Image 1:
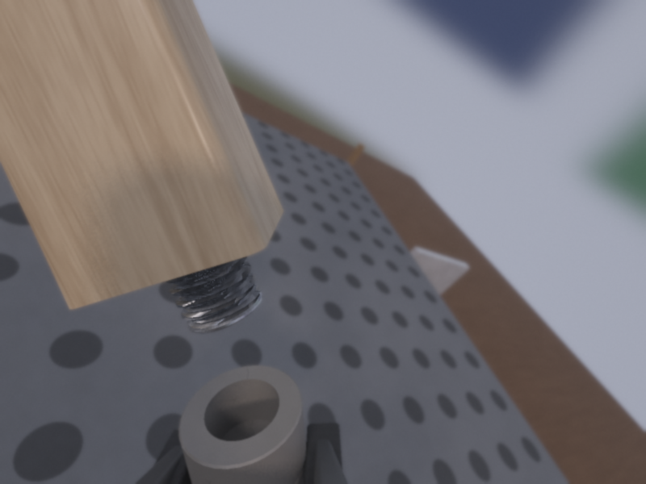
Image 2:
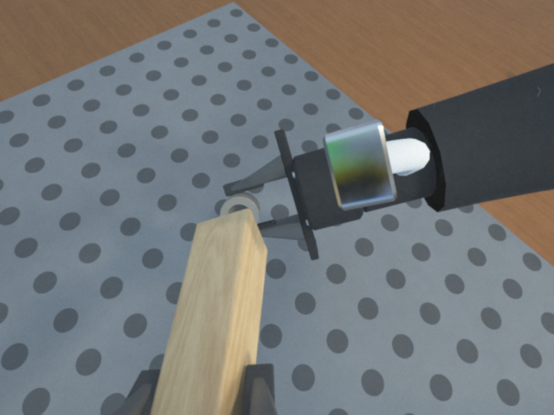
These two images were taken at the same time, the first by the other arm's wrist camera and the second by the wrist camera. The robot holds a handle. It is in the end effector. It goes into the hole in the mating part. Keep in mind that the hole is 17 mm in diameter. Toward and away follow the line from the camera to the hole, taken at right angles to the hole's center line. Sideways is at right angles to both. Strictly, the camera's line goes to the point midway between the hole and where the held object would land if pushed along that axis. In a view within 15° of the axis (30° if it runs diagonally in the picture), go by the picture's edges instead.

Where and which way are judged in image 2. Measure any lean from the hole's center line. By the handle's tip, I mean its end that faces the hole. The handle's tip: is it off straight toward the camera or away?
Toward, by 14°.

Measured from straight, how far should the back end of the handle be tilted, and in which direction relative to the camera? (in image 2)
14°, toward the camera

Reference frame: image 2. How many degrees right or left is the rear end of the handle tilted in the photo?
6° right.
